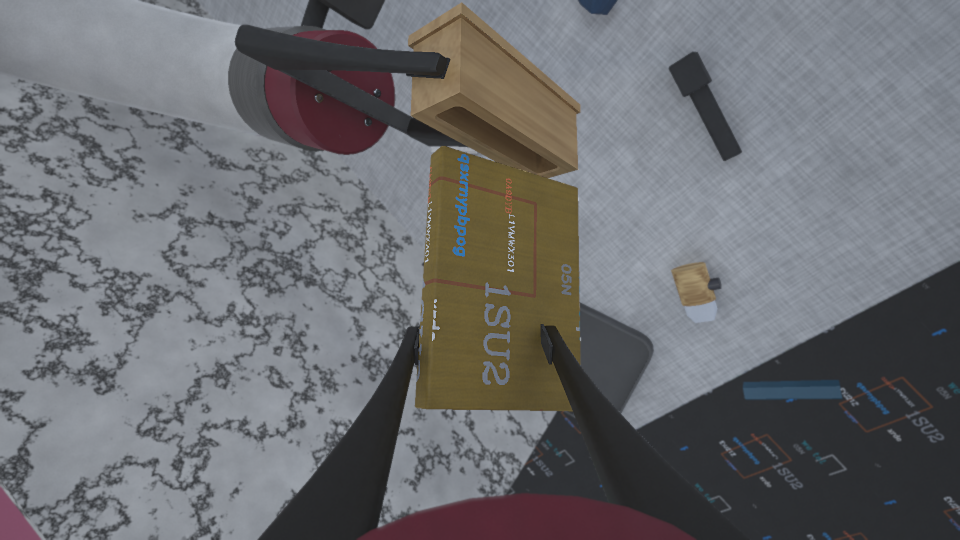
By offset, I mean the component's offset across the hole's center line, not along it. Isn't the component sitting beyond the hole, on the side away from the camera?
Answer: Yes
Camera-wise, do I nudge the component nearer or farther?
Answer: nearer
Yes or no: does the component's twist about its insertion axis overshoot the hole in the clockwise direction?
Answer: No
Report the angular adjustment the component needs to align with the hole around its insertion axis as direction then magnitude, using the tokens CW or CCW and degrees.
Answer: CW 19
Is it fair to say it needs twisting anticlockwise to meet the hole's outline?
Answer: No
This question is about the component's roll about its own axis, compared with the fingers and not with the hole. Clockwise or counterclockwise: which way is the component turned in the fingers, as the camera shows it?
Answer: clockwise
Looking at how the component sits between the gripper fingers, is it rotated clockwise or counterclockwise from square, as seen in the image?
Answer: Clockwise
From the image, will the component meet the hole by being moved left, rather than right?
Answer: Yes
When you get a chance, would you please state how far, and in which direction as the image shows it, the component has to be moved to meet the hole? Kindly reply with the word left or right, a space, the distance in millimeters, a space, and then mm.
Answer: left 2.1 mm
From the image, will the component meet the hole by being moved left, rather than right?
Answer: Yes
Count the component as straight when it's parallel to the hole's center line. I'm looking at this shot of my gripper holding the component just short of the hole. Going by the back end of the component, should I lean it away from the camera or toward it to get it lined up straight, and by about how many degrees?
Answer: Away from the camera, 2°
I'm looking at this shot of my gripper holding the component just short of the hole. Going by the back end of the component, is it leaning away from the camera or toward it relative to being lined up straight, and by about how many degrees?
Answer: Toward the camera, 2°
